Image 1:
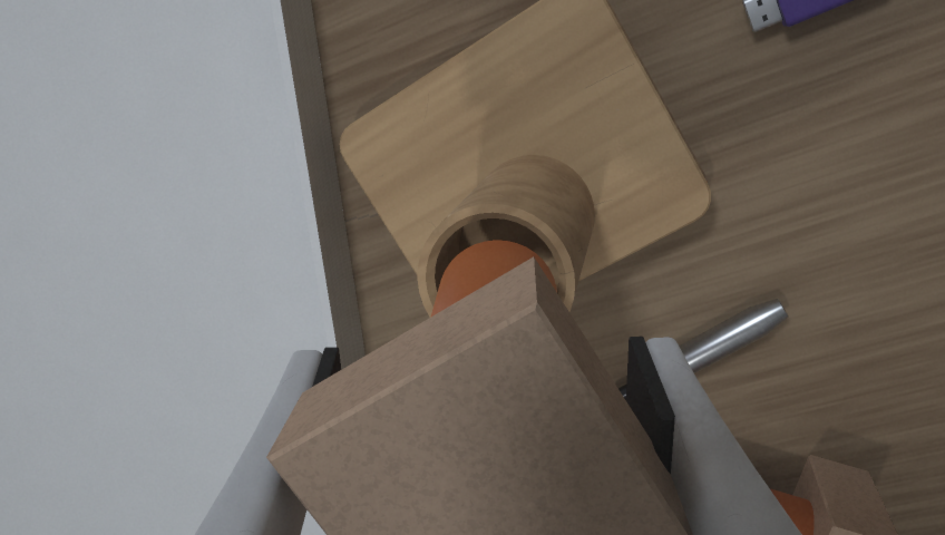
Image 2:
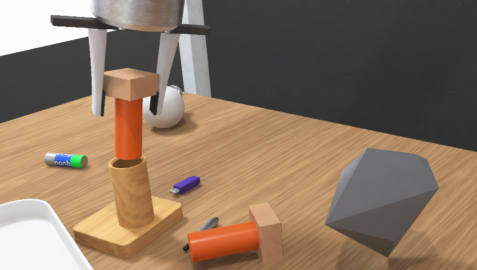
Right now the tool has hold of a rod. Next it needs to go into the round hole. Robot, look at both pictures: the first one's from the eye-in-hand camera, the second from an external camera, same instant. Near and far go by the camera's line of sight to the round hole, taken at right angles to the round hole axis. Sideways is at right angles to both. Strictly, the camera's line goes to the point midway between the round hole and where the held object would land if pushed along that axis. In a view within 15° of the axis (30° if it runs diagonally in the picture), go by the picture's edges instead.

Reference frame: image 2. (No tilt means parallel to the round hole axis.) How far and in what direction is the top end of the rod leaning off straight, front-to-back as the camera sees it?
2° away from the camera
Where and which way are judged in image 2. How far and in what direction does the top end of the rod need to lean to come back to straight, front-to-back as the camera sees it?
2° toward the camera
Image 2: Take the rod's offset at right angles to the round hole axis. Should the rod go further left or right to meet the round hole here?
left
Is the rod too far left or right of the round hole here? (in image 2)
right
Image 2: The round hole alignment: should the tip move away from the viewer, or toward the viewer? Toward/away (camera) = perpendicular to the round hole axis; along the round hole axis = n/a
Away
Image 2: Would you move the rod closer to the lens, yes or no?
No
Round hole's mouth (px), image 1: (494, 282)
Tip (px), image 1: (497, 297)
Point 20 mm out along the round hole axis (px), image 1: (473, 318)
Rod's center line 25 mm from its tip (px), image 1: (494, 350)
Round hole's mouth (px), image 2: (127, 161)
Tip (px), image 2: (128, 155)
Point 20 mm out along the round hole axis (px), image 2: (123, 138)
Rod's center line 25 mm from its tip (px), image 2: (128, 126)
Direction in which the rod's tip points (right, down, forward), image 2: [-0.06, 0.95, 0.29]
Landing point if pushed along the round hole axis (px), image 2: (129, 161)
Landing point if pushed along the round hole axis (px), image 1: (502, 288)
